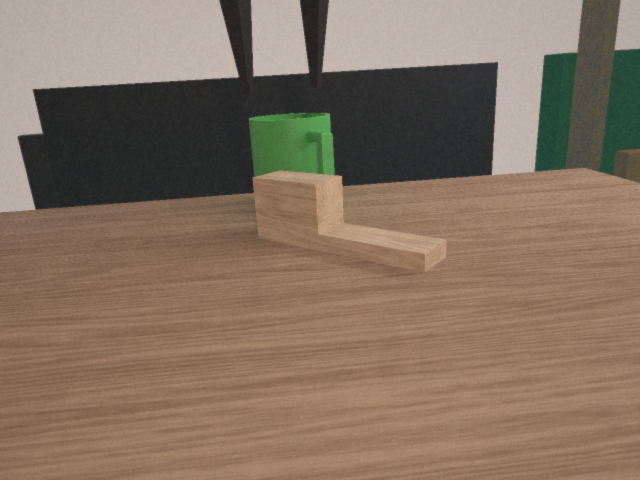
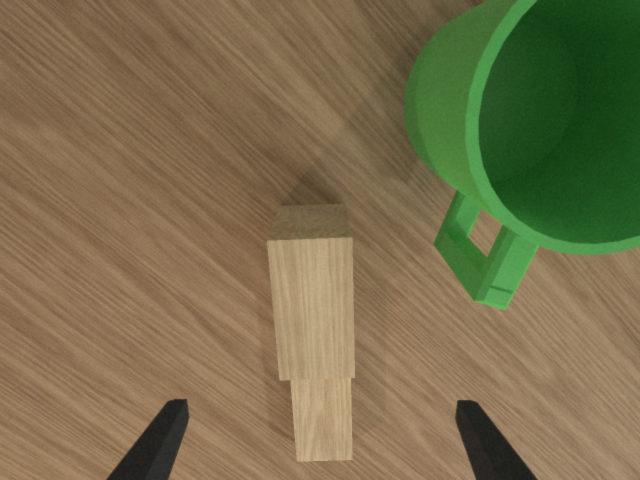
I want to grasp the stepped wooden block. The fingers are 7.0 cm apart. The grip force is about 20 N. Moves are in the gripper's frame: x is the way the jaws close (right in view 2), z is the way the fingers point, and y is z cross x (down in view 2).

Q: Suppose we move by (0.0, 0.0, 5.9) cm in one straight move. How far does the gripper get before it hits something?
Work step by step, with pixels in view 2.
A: Path of the gripper's tip: (322, 408) to (322, 301)
Height above the table: 11.8 cm to 5.9 cm
Nothing is in the way.
Answer: All the way

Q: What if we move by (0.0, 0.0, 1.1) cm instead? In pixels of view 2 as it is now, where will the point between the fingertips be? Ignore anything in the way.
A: (322, 380)

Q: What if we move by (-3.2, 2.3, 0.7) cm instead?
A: (213, 453)

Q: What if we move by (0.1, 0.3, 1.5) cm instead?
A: (327, 380)
